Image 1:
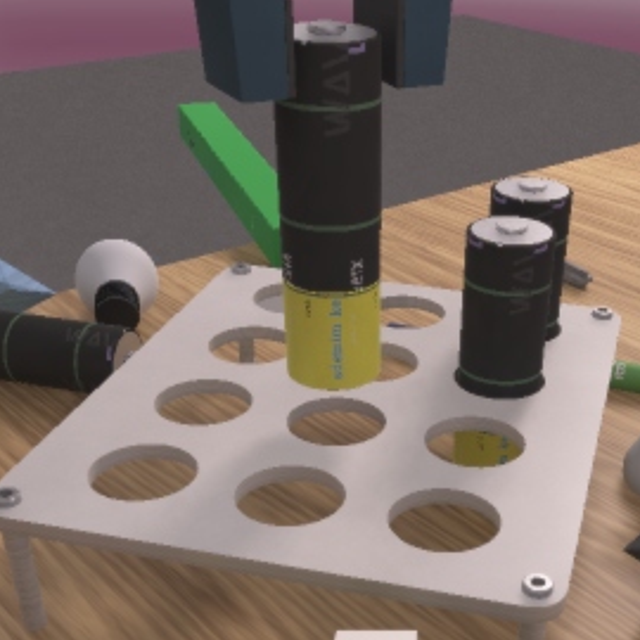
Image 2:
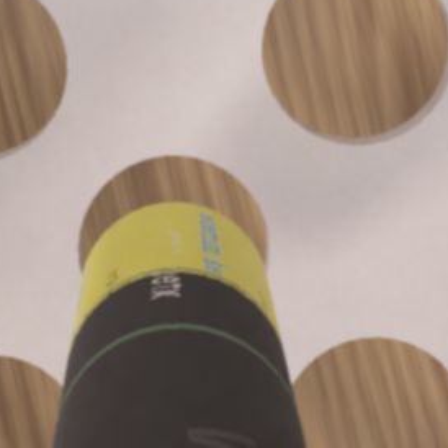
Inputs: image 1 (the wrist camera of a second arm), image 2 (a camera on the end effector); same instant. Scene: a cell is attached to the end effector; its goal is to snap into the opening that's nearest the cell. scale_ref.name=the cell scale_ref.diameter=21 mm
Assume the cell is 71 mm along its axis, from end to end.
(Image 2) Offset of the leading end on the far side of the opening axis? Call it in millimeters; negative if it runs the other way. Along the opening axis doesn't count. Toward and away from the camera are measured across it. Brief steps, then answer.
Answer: Image 2: leading end at (174, 295), opening at (173, 250)
Image 1: leading end at (333, 370), opening at (336, 420)
Let g be the gap along the axis, d the offset away from image 2's camera, and s the offset to the right in image 2
s ≈ 0.0 mm
In image 2 it looks 4.7 mm out along the axis: 0.31 g + 0.95 d = 4.7
In image 1 it looks 11.4 mm out along the axis: 0.87 g + 0.44 d - 0.21 s = 11.4
Solving: g = 12.7 mm, d = 0.8 mm
So: 0.8
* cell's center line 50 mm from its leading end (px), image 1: (328, 141)
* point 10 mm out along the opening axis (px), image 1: (335, 381)
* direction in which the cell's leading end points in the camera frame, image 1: [-0.03, 0.81, 0.58]
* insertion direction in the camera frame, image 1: [-0.04, 0.81, 0.58]
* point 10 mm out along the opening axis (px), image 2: (174, 279)
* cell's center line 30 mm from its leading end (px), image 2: (177, 417)
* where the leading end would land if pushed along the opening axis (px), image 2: (174, 257)
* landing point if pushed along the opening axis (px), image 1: (334, 419)
